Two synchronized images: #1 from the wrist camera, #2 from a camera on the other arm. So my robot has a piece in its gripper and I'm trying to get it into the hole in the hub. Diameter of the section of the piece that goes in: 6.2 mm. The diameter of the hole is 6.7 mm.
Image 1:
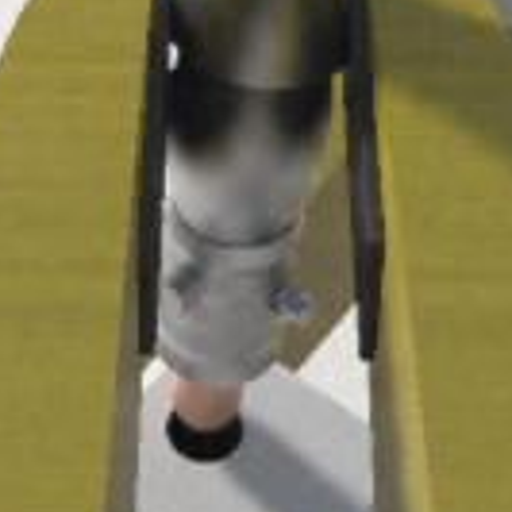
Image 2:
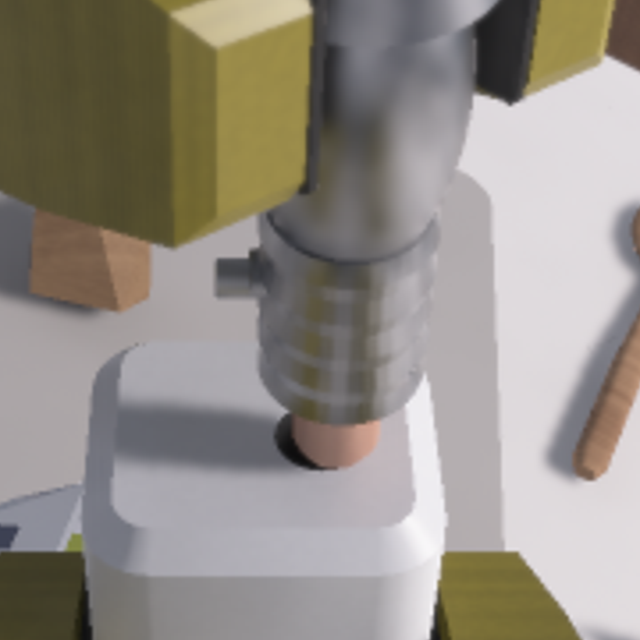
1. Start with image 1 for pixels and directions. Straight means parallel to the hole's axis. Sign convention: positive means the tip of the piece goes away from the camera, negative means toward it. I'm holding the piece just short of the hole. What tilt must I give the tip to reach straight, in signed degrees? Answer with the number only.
4
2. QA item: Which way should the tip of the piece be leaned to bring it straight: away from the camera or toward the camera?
The tip should be leaned 4° away from the camera.
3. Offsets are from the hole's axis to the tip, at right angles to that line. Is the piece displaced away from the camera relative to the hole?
Yes
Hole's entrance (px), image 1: [204, 428]
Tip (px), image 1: [204, 409]
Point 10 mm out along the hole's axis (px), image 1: [209, 351]
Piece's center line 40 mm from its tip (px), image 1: [258, 40]
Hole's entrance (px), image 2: [320, 436]
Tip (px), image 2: [335, 443]
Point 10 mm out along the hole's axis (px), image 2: [326, 336]
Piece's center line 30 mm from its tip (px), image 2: [355, 126]
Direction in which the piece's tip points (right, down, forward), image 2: [0.01, 0.65, 0.76]
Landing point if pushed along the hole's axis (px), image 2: [335, 448]
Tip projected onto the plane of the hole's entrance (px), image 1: [204, 413]
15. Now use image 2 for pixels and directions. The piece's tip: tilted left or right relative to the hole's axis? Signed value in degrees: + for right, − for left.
0
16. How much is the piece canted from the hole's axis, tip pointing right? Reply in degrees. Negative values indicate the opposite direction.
0
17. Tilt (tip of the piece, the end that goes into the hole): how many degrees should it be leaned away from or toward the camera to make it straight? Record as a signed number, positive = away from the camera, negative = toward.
-5°
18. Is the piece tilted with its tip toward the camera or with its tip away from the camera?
It's tilted 5° with its tip away from the camera.
